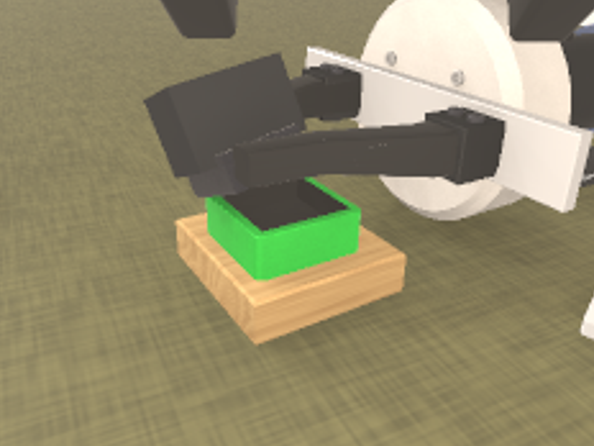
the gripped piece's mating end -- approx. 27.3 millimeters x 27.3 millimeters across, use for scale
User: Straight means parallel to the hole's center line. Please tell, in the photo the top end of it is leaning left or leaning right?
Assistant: left
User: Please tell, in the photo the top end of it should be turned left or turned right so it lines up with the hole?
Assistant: right
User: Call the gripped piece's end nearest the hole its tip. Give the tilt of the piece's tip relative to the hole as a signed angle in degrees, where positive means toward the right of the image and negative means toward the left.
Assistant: +20.3°
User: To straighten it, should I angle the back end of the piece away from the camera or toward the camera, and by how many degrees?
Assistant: Toward the camera, 15.1 degrees
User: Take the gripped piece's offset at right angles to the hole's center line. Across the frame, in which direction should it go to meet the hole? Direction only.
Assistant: right
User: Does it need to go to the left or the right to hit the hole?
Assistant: right
